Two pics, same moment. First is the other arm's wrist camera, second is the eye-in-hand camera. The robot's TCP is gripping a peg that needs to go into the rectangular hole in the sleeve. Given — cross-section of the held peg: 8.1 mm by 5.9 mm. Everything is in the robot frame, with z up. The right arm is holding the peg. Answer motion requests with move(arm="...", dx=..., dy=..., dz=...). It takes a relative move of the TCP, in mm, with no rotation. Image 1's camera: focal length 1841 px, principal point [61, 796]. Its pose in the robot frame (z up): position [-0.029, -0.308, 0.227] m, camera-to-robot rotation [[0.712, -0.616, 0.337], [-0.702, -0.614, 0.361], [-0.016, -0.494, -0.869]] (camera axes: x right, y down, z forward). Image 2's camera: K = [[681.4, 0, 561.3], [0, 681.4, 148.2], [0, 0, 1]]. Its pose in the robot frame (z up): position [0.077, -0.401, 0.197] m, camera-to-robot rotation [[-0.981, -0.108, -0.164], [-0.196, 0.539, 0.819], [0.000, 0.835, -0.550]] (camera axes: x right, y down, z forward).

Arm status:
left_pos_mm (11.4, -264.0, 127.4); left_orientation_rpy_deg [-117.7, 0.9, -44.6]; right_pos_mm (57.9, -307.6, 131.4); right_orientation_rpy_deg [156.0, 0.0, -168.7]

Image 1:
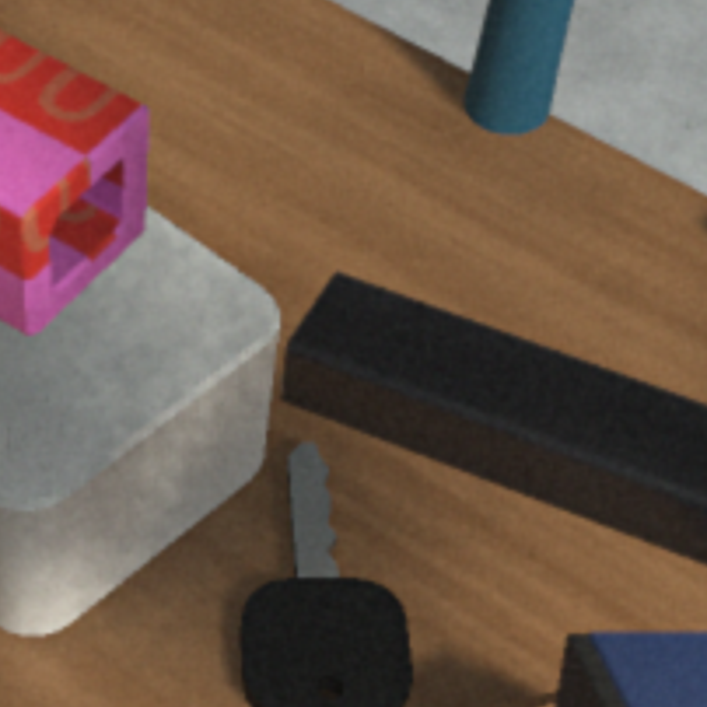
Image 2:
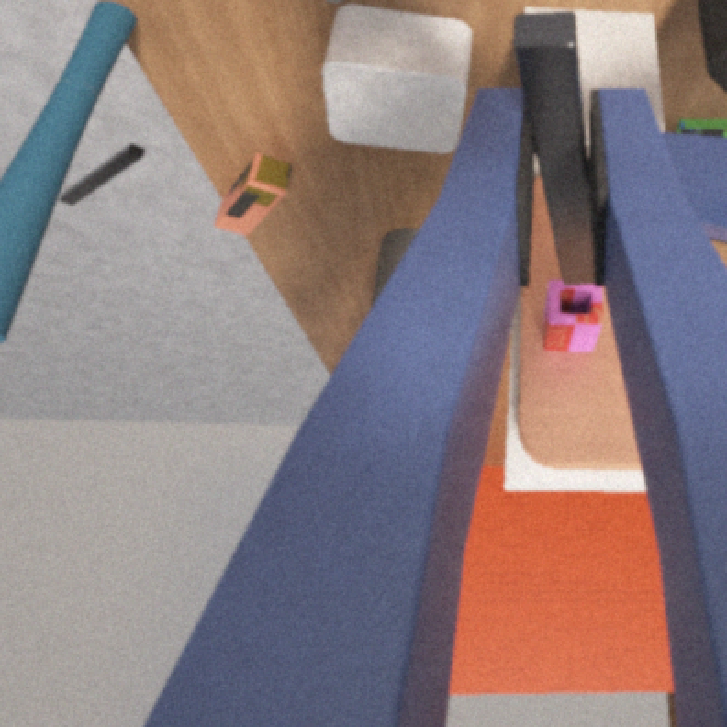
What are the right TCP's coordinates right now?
(57.9, -307.6, 131.4)
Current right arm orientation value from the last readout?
[156.0, 0.0, -168.7]
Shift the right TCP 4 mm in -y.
move(arm="right", dx=0.0, dy=-4.0, dz=0.0)
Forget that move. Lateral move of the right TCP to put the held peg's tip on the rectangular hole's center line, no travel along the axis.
move(arm="right", dx=-0.6, dy=-0.1, dz=0.0)
